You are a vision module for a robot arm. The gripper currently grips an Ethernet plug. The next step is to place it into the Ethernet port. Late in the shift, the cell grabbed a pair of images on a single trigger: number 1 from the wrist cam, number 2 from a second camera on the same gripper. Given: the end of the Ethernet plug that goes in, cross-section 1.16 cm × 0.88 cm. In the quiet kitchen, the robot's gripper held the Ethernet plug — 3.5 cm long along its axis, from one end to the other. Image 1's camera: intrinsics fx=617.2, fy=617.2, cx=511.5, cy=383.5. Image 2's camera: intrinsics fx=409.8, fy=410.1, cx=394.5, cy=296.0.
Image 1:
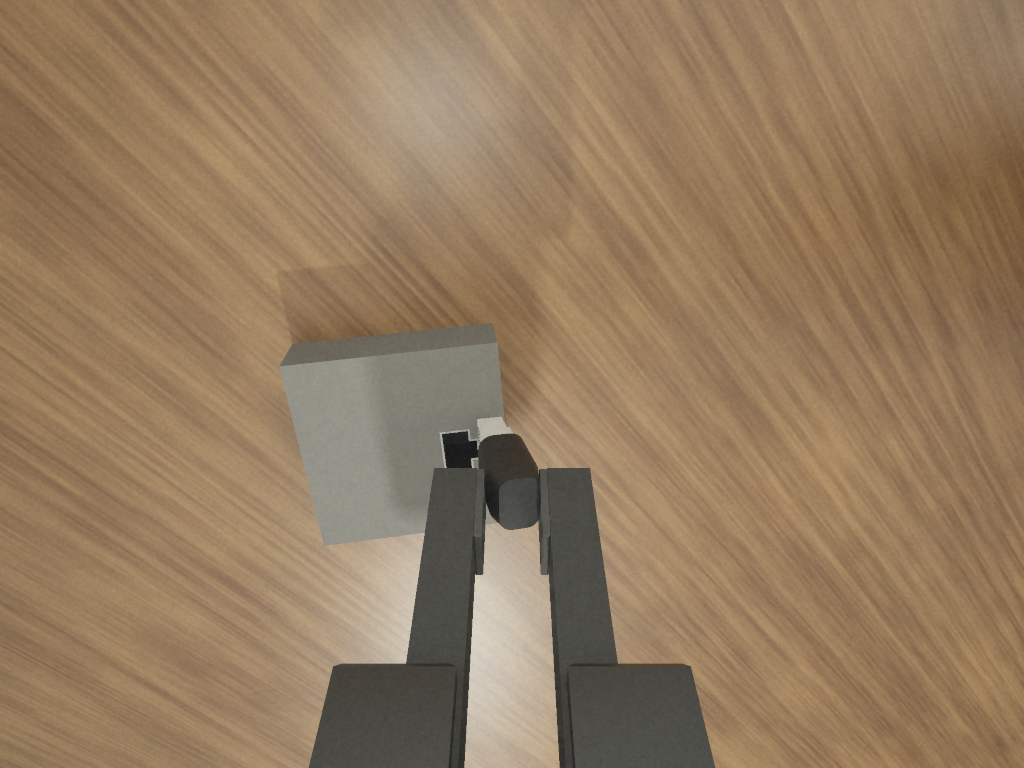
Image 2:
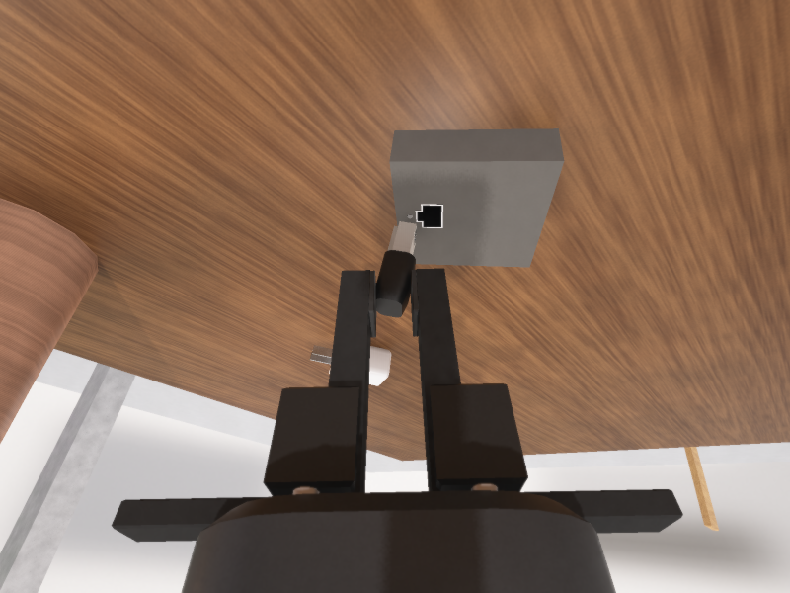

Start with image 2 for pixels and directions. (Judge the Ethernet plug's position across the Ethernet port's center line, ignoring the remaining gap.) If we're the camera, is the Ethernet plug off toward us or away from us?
away from us
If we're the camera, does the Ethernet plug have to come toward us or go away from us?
toward us
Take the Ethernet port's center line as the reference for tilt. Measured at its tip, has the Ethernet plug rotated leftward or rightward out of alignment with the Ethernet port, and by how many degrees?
Rightward, 6°
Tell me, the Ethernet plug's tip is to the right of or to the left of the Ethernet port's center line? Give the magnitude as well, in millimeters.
9 mm left
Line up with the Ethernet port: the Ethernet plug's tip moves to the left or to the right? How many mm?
9 mm right
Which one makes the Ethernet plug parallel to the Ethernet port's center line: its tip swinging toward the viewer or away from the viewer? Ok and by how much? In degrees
3° away
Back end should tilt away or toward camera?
toward
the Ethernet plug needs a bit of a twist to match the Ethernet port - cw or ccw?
ccw
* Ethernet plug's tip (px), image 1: (489, 436)
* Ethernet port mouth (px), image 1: (457, 451)
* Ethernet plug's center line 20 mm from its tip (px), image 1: (505, 471)
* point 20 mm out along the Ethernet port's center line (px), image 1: (459, 491)
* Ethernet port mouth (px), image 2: (432, 216)
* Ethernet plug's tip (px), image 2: (408, 231)
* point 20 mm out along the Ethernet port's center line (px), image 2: (429, 257)
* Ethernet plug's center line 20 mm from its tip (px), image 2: (397, 273)
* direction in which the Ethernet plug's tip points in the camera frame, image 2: [0.21, -0.86, 0.47]
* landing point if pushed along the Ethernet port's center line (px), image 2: (408, 225)
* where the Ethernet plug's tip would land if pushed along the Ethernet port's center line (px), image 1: (488, 431)
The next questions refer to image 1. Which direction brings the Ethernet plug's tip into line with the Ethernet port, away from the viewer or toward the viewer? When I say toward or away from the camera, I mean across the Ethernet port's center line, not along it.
away
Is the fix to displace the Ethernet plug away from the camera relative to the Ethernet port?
Yes
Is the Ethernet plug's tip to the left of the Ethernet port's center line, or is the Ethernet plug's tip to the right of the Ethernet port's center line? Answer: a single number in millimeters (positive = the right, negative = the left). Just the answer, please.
9
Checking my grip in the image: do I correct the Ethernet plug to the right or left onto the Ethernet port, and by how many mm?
Left, 9 mm
